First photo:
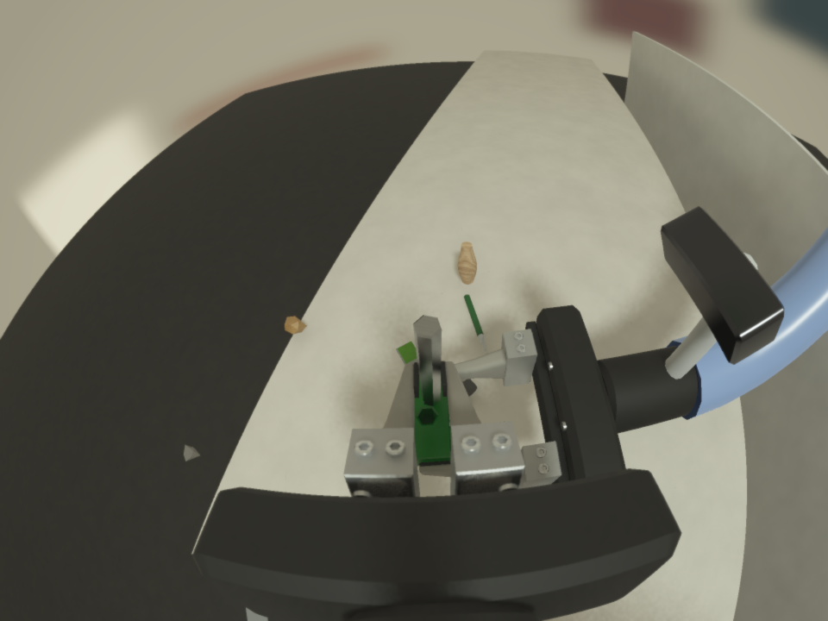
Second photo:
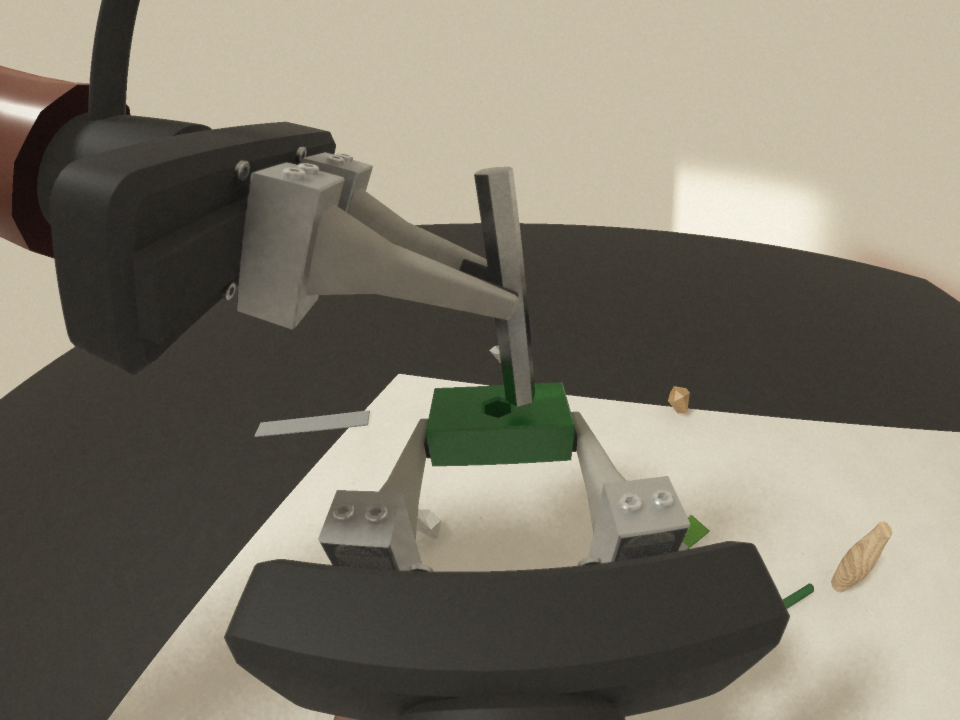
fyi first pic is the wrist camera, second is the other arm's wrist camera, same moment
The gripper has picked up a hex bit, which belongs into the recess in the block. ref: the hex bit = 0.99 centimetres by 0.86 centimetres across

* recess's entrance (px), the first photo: [427, 415]
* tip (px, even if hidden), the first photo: [430, 398]
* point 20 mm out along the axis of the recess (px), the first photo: [422, 400]
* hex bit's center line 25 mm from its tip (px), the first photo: [430, 379]
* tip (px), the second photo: [520, 398]
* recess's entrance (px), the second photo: [497, 406]
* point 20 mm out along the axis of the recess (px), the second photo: [495, 354]
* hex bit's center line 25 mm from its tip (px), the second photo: [513, 331]
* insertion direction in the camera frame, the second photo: [0.06, 0.87, 0.49]
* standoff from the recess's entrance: 5 mm
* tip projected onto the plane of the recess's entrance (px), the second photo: [520, 410]
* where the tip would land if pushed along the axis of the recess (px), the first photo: [431, 401]
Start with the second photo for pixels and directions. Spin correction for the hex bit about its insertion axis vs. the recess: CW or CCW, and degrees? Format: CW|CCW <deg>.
CCW 17
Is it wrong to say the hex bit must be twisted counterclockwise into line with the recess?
No
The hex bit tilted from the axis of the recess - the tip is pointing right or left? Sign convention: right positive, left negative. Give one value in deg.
+4
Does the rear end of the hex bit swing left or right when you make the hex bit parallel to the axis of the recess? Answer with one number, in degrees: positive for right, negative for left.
+4
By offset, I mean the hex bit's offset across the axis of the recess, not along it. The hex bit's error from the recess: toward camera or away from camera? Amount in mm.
Toward camera, 2 mm.
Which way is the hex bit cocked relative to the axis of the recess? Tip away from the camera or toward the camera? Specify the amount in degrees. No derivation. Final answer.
4° away
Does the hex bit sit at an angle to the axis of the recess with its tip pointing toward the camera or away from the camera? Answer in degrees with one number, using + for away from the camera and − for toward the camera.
+4
